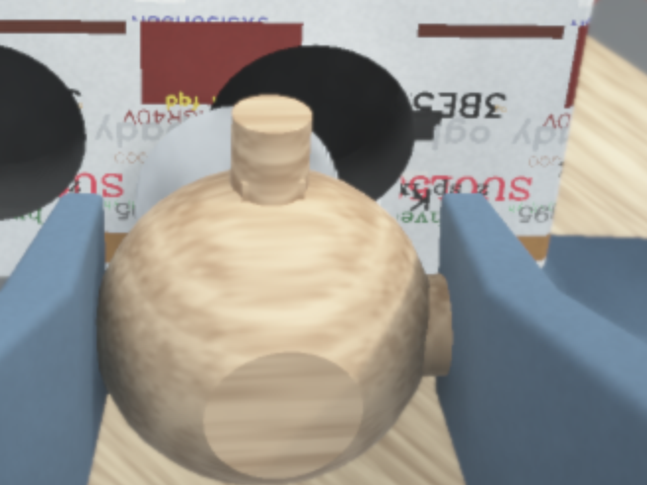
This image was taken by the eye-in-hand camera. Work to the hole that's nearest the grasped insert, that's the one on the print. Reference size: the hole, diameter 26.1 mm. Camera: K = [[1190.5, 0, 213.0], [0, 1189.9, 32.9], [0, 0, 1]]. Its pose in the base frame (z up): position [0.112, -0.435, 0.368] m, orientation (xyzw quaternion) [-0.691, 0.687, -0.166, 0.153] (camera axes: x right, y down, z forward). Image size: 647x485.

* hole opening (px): (309, 137)
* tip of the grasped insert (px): (235, 192)
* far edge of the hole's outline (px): (316, 223)
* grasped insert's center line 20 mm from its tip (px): (256, 287)
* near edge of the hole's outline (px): (302, 45)
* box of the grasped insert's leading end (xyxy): [140, 106, 330, 272]
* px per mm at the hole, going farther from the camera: 6.8
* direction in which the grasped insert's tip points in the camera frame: [-0.09, -0.40, 0.91]
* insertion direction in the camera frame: [-0.01, -0.46, 0.89]
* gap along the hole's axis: 1.8 mm
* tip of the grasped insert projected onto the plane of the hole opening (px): (235, 183)
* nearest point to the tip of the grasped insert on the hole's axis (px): (311, 145)
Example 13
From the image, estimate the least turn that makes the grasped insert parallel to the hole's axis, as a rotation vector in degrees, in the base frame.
[-3, -4, -4]
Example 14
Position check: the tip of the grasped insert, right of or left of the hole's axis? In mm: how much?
9.8 mm left
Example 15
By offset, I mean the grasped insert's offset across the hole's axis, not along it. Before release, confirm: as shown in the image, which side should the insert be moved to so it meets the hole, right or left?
Right
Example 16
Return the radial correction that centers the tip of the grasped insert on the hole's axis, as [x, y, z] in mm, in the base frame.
[4.1, -9.0, 5.6]
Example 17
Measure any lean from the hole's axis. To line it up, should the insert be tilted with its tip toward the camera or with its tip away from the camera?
Tilt it 4° with its tip toward the camera.
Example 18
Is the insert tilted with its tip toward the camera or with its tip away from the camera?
It's tilted 4° with its tip away from the camera.
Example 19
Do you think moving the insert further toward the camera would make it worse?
No
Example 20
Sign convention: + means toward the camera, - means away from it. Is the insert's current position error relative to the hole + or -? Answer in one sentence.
The error is -.
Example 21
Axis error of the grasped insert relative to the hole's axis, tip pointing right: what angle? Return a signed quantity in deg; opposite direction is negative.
-5
